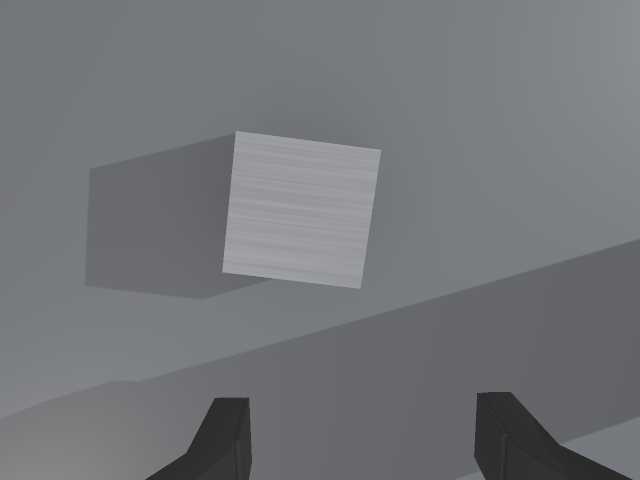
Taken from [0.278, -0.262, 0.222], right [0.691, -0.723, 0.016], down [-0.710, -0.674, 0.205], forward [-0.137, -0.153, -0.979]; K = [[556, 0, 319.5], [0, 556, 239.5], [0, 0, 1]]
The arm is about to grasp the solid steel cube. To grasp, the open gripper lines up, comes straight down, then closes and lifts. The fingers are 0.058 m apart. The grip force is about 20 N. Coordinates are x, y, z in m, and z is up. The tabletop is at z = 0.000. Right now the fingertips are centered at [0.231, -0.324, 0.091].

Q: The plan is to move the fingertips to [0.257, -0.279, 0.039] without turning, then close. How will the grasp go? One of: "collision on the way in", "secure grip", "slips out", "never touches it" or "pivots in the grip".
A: secure grip

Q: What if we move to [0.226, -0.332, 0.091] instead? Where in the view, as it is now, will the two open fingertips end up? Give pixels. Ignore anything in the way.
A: [258, 461] and [479, 456]
